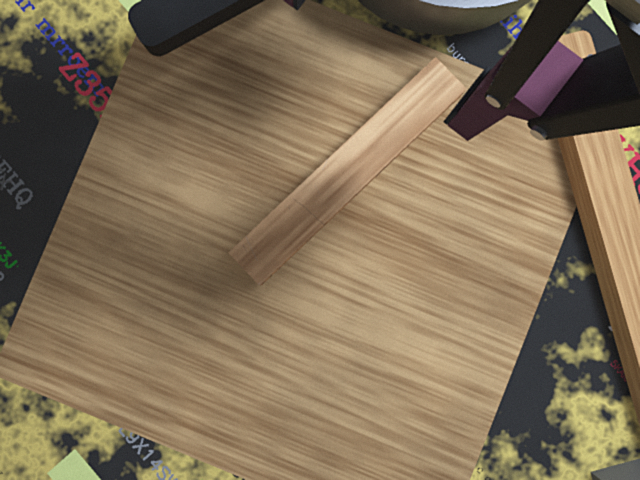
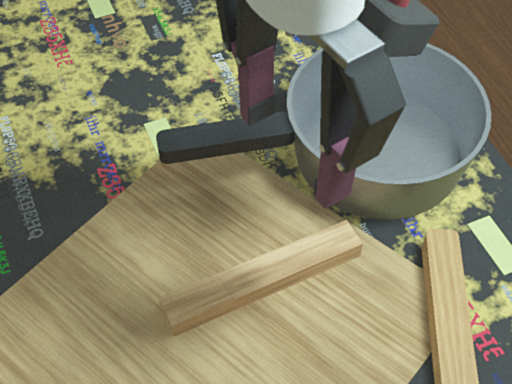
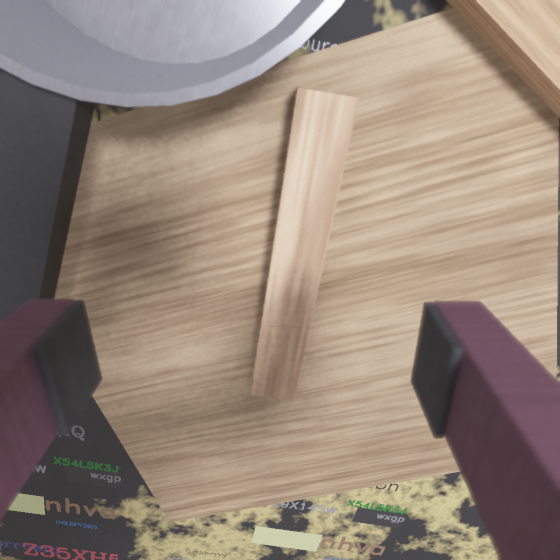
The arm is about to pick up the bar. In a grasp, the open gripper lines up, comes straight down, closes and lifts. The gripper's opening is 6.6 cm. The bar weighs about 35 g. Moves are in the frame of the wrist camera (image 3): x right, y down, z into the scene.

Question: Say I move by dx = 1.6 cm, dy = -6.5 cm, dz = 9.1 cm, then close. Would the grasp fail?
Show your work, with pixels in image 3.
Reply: Open fingertips: (228, 156) and (384, 156)
Their height above the table: 0.5 cm
Way in: clear.
The fingers overlap it by 1.2 cm from their tips.
Width at the pads: 2.5 cm
Once gripped, the pads press on it head-on.
Weight: about 35 g
Center of mass: (295, 264), 4.8 cm horizontally from the middle of where it's gripped
The pads can hold that.
Answer: No

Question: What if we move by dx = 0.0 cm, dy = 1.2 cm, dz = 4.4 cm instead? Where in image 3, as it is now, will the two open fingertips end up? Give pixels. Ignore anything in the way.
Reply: (157, 356) and (369, 358)

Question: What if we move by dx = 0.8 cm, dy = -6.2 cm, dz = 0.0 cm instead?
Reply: (131, 41) and (453, 40)

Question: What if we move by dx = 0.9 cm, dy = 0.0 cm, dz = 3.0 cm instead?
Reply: (176, 324) and (414, 326)

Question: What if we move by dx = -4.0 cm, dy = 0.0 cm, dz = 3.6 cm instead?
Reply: (12, 322) and (237, 324)

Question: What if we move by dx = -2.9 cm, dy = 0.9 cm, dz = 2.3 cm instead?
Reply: (20, 363) and (273, 365)

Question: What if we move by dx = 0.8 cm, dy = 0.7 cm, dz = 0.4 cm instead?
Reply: (140, 371) and (449, 373)

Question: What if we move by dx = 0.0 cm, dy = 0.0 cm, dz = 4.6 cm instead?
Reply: (159, 319) and (368, 320)
